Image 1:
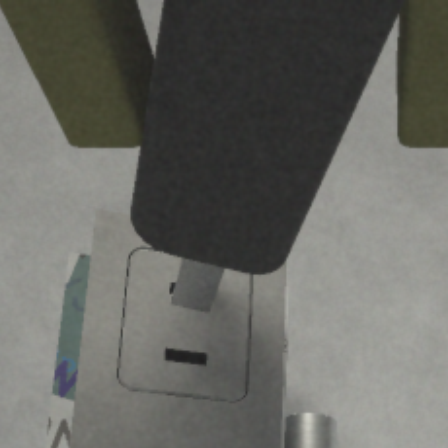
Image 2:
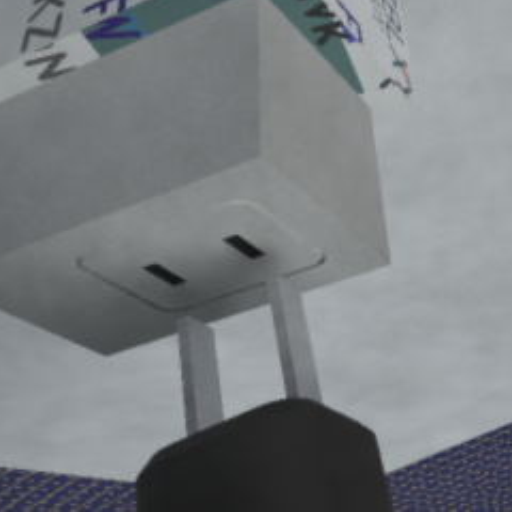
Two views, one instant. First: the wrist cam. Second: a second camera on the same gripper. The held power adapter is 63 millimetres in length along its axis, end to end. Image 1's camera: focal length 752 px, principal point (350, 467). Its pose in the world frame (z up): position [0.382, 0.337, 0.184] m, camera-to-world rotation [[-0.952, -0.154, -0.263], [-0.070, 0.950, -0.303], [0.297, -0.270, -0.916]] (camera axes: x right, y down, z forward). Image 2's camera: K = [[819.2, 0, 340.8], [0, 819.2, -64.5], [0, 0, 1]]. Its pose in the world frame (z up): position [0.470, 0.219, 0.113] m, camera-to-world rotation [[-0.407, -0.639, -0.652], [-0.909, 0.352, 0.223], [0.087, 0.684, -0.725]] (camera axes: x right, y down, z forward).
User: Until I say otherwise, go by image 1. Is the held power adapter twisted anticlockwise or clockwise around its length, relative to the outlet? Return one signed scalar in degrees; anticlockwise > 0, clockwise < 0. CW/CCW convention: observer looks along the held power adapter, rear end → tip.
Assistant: -3

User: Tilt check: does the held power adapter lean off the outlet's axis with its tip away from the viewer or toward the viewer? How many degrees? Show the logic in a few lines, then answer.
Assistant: Tip at (194, 275)
50 mm back along its center line: (274, 4)
If it were straight, that would be at (243, 40)
The difference has a component of 48.5 px away from the viewer
At about 7.05 px/mm, that's 48.5 / 7.05 = 6.9 mm
Its rear end leans asin(6.9 / 50) = 8° that way, so its tip points toward the viewer
=> 8° toward

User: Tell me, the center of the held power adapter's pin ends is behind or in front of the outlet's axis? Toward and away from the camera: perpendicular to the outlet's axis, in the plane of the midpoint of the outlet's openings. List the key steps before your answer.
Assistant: Image 1: tip at (194, 275), outlet at (188, 323)
Image 2: tip at (238, 301), outlet at (204, 261)
Let g be the gap along the axis, d the offset away from image 1's camera, and s the offset to the right in image 1
s ≈ -0.8 mm
In image 1 it looks 8.0 mm out along the axis: 0.45 g + 0.89 d + 0.01 s = 8.0
In image 2 it looks 4.8 mm out along the axis: 0.9 g - 0.2 d + 0.38 s = 4.8
Solving: g = 6.9 mm, d = 5.5 mm
=> behind

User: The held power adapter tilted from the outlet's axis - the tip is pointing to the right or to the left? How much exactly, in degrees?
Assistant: 3° left
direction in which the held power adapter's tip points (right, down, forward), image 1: [-0.36, 0.39, 0.85]
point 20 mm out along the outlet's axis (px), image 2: (198, 429)
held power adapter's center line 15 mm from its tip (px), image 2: (257, 433)
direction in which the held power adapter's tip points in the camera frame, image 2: [-0.23, -0.66, 0.71]
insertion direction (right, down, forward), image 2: [-0.09, -0.68, 0.72]
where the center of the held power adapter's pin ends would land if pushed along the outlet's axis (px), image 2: (238, 248)
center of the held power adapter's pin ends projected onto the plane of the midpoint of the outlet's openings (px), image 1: (189, 295)
